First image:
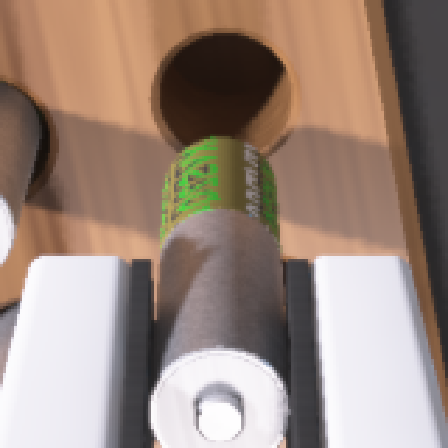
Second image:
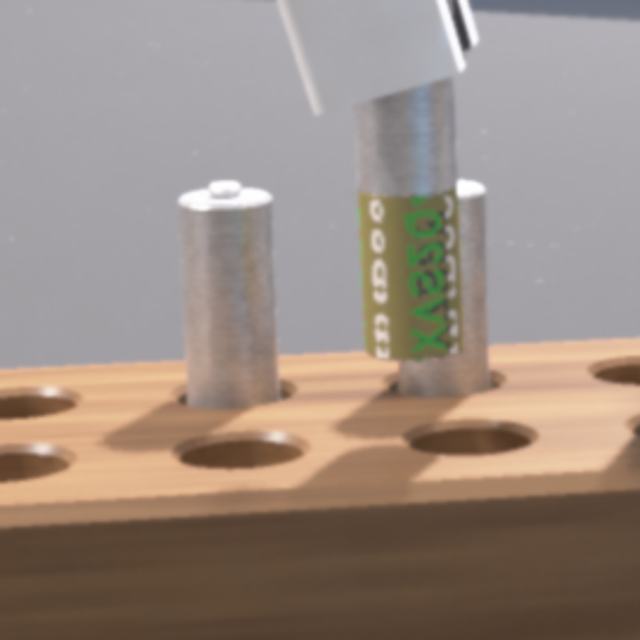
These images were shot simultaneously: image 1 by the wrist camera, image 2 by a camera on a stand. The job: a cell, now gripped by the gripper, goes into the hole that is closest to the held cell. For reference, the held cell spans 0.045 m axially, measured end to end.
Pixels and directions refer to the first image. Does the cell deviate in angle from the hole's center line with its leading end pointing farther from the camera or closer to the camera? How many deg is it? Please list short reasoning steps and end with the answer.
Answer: Leading end at [220, 188]
30 mm back along its center line: [220, 329]
If it were straight, that would be at [220, 324]
The difference has a component of 4.9 px farther from the camera
At about 11.39 px/mm, that's 4.9 / 11.39 = 0.4 mm
Its rear end leans asin(0.4 / 30) = 1° that way, so its leading end points closer to the camera
=> Closer, 1°

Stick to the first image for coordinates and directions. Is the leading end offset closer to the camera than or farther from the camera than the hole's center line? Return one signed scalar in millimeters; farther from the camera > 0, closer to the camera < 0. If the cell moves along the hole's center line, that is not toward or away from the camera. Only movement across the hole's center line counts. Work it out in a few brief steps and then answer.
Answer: The first image: leading end at [220, 188], hole at [226, 99]
The second image: leading end at [414, 351], hole at [470, 437]
Let g be the gap along the axis, d the offset away from the first image's camera, and s the offset to the right in the first image
s ≈ -0.6 mm
In the first image it looks 8.3 mm out along the axis: 0.32 g + 0.95 d = 8.3
In the second image it looks 9.1 mm out along the axis: 0.96 g + 0.02 d - 0.27 s = 9.1
Solving: g = 9.2 mm, d = 5.6 mm
=> 5.6

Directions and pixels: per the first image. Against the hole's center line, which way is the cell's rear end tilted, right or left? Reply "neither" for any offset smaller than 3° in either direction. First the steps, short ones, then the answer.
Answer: Leading end at [220, 188]
30 mm back along its center line: [220, 329]
If it were straight, that would be at [220, 324]
The difference has a component of 0.7 px left
At about 12.61 px/mm, that's 0.7 / 12.61 = 0.1 mm
Its rear end leans asin(0.1 / 30) = 0° that way
=> neither
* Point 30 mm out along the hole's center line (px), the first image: [227, 214]
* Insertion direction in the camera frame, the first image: [0.00, -0.34, 0.94]
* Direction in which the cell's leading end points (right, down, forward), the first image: [0.00, -0.35, 0.94]
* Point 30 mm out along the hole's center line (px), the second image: [464, 157]
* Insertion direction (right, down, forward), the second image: [0.01, 0.97, 0.24]
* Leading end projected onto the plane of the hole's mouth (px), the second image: [416, 435]
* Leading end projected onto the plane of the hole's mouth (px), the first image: [220, 154]
